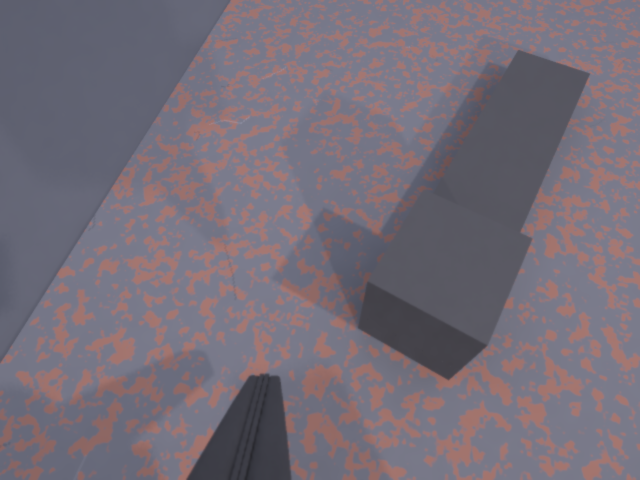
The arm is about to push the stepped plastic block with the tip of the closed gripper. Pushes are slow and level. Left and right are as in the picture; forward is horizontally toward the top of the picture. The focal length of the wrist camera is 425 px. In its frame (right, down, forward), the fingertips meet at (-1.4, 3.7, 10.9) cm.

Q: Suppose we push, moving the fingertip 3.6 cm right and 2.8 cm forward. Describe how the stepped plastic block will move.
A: It slides along with almost no turn.

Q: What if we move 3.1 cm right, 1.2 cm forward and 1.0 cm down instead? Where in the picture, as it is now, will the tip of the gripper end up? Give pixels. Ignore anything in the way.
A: (378, 352)

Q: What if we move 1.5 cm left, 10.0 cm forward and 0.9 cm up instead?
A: (239, 91)
